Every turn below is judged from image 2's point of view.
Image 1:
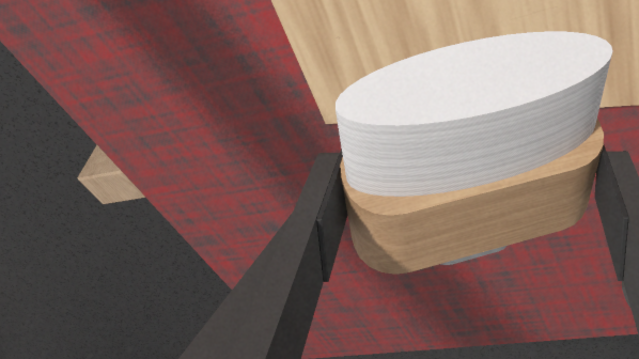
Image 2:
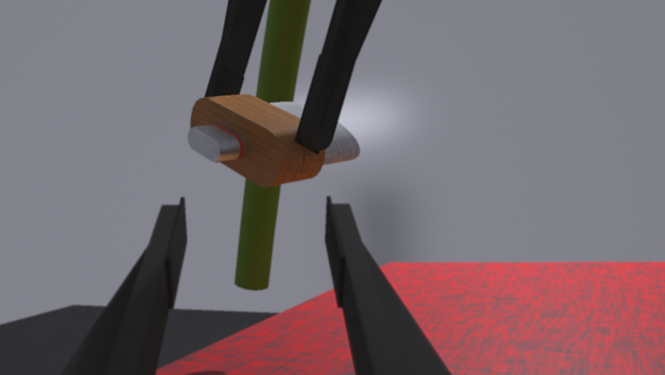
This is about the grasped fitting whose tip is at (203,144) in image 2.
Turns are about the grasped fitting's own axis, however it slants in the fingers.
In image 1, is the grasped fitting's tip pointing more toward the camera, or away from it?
away

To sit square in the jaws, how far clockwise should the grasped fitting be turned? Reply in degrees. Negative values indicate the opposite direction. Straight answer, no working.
-19
